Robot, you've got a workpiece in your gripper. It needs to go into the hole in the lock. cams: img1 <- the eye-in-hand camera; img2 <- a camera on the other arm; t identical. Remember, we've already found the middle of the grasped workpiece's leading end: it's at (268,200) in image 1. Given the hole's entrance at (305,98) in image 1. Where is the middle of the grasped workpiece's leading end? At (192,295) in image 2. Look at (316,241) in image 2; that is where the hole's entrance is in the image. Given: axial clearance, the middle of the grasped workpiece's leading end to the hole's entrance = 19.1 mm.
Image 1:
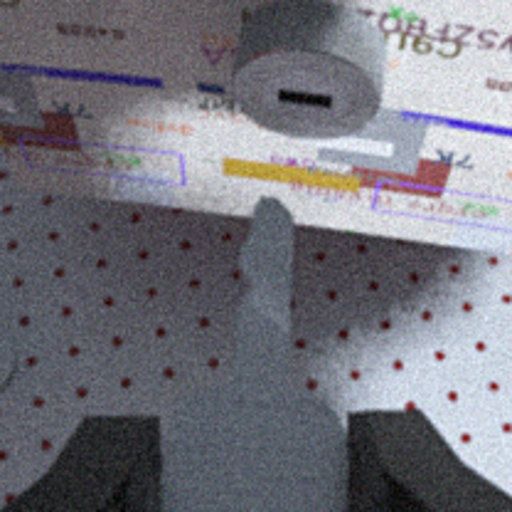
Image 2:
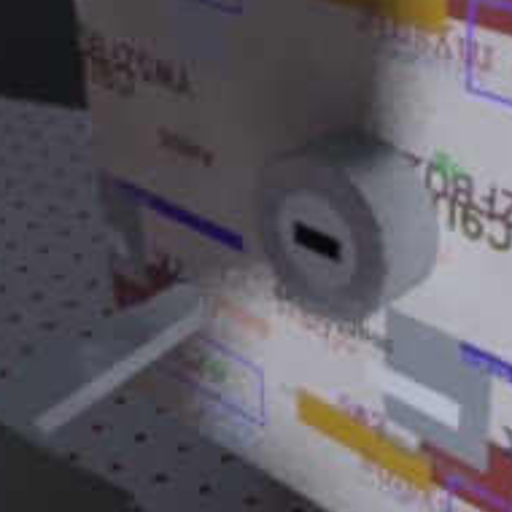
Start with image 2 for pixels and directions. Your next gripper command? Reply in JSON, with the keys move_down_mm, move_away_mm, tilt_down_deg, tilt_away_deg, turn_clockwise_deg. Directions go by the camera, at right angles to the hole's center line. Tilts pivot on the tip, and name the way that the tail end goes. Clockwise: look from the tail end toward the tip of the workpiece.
{"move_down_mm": 1.7, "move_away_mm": -2.6, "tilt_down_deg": -4, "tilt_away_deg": 3, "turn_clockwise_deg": 0}
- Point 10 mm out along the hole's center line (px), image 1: (297,151)
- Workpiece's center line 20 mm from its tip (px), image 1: (261,326)
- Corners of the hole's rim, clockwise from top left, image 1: (278,88), (333,95), (331,108), (277,101)
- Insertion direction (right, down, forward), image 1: [0.12, -0.93, 0.34]
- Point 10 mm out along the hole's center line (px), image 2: (262,272)
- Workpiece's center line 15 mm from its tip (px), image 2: (104,355)
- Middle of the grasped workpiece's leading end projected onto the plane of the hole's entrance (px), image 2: (300,236)
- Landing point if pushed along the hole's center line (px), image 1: (285,97)
